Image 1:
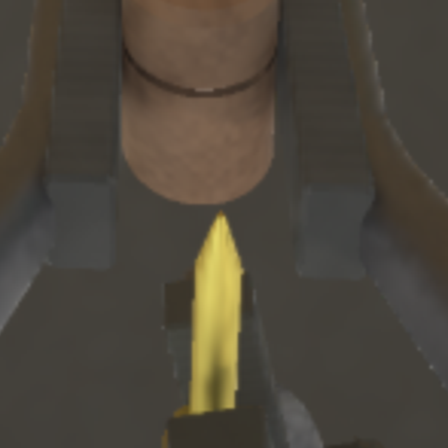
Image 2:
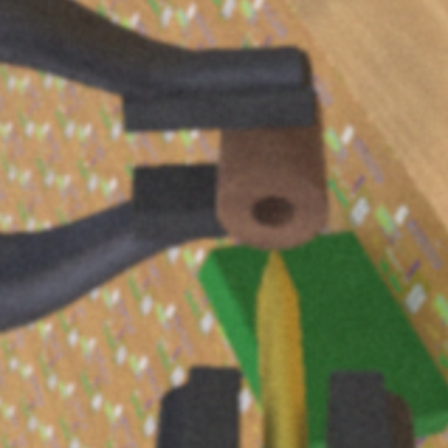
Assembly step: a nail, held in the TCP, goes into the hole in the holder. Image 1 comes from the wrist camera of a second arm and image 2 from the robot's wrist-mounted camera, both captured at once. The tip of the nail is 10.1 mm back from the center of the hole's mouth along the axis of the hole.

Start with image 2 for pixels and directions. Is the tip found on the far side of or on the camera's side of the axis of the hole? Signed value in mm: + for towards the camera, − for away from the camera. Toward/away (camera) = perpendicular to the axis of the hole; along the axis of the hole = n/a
3
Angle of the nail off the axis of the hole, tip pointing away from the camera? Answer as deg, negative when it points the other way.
-1
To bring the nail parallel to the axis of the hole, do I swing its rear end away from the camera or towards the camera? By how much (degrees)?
1° towards
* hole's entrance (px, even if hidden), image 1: [197, 143]
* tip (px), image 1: [221, 215]
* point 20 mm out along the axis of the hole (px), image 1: [194, 281]
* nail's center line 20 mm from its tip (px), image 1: [215, 343]
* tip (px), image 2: [274, 251]
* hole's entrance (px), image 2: [273, 212]
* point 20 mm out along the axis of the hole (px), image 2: [275, 323]
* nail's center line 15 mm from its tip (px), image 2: [279, 342]
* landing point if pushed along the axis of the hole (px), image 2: [273, 198]
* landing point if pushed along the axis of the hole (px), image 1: [222, 143]
